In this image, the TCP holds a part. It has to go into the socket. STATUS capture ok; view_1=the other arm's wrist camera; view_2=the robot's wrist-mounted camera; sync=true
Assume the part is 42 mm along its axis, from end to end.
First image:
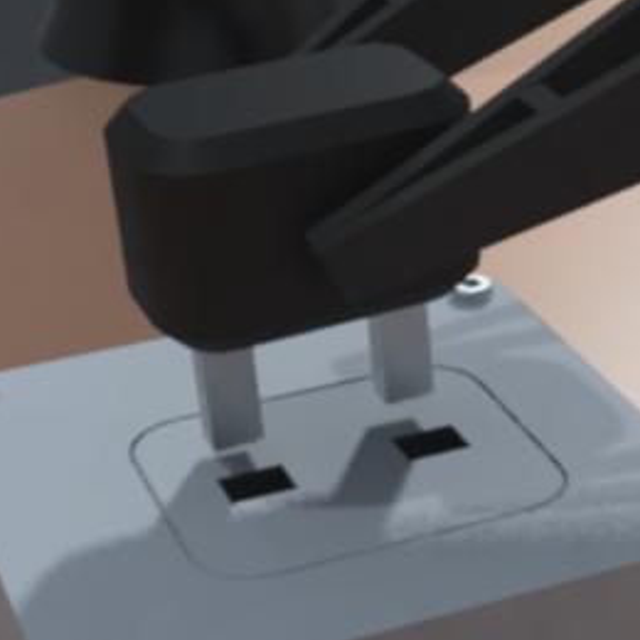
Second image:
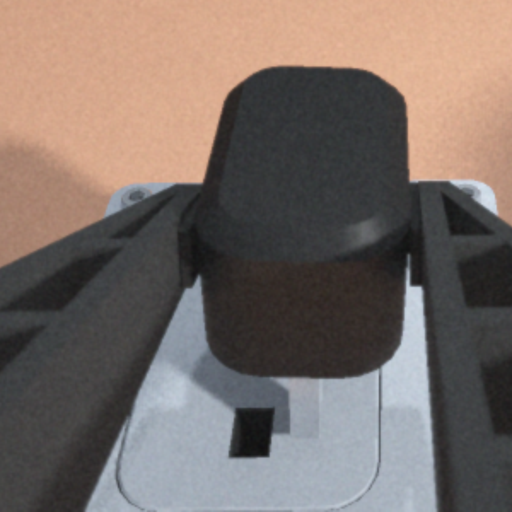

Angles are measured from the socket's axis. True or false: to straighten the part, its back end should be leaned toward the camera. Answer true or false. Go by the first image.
true

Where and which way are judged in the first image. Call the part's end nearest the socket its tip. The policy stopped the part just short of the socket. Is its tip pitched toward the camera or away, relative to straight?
Its tip is pitched toward the camera.

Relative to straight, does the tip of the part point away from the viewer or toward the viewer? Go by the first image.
toward

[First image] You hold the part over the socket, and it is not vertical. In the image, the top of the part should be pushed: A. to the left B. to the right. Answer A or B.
B

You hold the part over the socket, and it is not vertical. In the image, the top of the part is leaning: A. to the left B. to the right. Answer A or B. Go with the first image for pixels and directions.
A

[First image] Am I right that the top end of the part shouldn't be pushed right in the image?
No

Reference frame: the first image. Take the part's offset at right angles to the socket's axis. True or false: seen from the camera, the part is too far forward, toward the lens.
False

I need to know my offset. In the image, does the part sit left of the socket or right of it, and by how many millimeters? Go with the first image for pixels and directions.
Left of it, 3 mm

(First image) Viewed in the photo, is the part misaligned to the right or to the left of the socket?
Left
